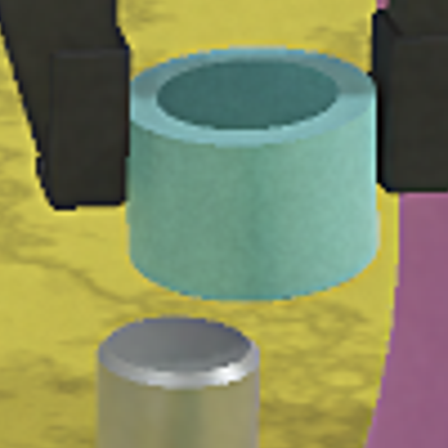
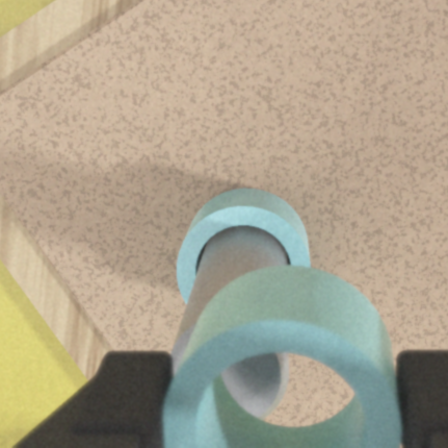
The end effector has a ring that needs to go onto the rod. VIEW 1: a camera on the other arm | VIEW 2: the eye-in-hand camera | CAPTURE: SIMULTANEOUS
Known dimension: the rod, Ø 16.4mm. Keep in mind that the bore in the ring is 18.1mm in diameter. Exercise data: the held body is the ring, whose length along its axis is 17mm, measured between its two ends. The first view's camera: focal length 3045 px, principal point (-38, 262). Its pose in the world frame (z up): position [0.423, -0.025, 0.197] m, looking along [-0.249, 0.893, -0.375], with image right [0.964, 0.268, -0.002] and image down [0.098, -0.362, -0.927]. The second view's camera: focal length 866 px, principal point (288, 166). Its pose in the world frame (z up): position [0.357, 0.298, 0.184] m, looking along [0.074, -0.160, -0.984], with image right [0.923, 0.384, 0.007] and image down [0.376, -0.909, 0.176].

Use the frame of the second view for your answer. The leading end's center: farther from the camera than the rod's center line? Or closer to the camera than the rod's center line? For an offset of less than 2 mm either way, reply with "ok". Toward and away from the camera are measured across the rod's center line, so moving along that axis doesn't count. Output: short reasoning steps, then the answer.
The second view: leading end at (291, 360), rod at (227, 376)
The first view: leading end at (252, 248), rod at (178, 344)
Let g be the gap along the axis, d the offset away from the second view's camera, and s the offset to the right in the second view
s ≈ 8.0 mm
In the second view it looks -2.9 mm out along the axis: 0.41 g + 0.91 d - 0.08 s = -2.9
In the first view it looks 9.9 mm out along the axis: 0.92 g - 0.4 d + 0.05 s = 9.9
Solving: g = 7.7 mm, d = -6.0 mm
Final answer: closer
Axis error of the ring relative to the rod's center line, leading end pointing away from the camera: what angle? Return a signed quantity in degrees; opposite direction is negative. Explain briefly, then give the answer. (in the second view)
Leading end at (291, 360)
10 mm back along its center line: (285, 400)
If it were straight, that would be at (292, 395)
The difference has a component of 4.8 px farther from the camera
At about 8.34 px/mm, that's 4.8 / 8.34 = 0.6 mm
Its back end leans asin(0.6 / 10) = 3° that way, so its leading end points closer to the camera
Final answer: -3
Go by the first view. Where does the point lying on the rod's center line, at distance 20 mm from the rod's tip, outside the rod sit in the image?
(183, 156)
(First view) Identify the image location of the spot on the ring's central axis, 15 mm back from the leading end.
(248, 112)
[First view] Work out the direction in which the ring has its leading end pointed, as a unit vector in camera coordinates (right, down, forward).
[0.07, 0.90, 0.43]
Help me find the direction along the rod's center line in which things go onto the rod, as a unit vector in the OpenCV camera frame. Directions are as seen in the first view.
[0.00, 0.93, 0.38]
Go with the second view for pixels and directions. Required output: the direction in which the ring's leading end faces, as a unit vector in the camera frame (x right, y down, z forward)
[0.07, -0.23, 0.97]
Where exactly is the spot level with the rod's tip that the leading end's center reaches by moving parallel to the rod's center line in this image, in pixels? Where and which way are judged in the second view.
(290, 337)
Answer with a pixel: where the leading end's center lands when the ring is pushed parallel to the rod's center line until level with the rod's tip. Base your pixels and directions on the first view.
(249, 318)
